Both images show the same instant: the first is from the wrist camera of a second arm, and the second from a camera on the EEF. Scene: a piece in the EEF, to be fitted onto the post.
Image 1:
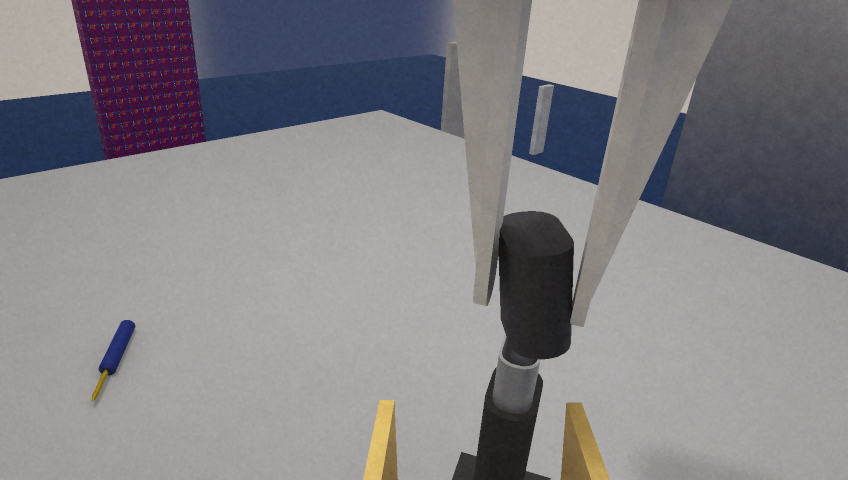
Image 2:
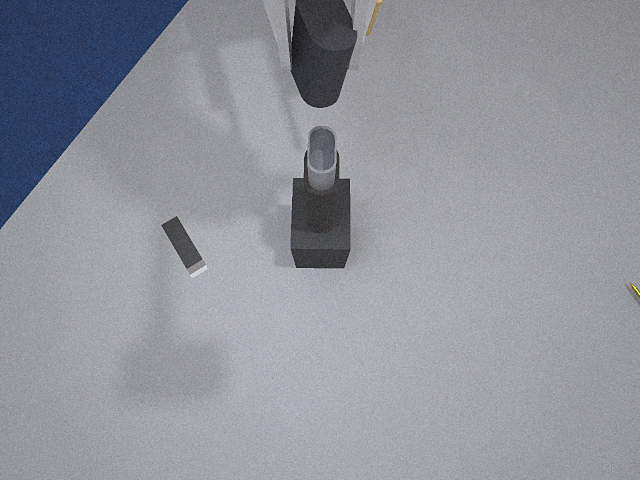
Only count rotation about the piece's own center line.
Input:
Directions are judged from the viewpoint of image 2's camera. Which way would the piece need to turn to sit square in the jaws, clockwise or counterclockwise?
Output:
clockwise

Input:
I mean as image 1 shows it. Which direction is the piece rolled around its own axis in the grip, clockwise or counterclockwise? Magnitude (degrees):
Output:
21° counterclockwise
